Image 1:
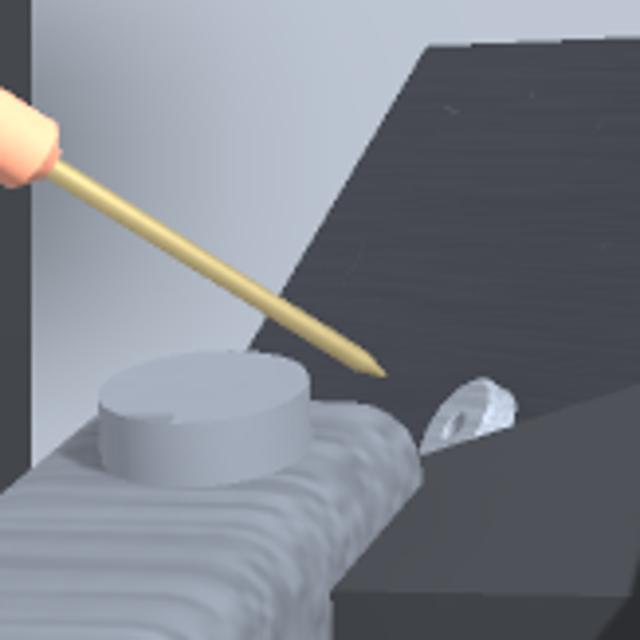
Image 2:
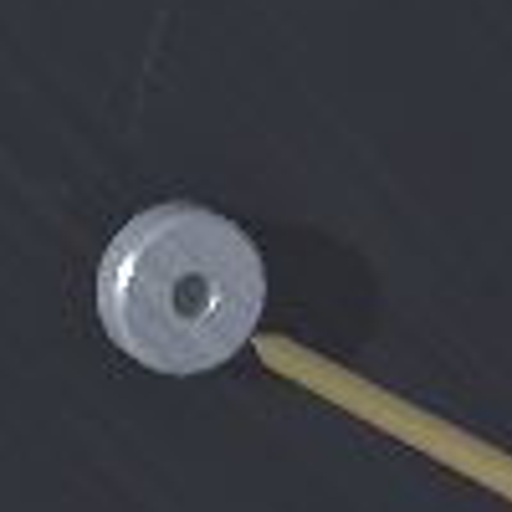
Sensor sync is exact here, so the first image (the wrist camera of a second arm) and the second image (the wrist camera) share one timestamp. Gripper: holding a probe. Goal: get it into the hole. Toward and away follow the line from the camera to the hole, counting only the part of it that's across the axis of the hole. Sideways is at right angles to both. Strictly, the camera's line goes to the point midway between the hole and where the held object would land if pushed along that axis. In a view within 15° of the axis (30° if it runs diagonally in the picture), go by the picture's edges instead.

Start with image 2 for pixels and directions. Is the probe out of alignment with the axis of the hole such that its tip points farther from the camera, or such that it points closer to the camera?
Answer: farther
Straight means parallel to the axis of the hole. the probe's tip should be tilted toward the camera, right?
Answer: yes
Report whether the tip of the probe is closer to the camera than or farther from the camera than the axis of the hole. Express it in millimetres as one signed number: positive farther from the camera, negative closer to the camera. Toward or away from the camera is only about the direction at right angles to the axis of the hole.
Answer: -0.3
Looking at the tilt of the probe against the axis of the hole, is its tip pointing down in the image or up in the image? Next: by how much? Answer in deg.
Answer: down, 1°
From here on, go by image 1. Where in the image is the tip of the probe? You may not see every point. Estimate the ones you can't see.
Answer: [385, 376]
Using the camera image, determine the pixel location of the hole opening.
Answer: [454, 425]
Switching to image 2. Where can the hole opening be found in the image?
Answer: [194, 296]
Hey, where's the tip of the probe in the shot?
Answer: [253, 338]
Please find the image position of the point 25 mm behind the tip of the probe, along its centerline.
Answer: [482, 462]
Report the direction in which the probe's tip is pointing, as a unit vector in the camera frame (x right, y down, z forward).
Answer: [-0.56, -0.35, 0.75]
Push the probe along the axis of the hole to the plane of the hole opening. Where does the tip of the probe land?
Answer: [187, 300]
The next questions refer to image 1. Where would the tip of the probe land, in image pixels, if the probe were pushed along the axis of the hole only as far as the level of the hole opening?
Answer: [457, 421]
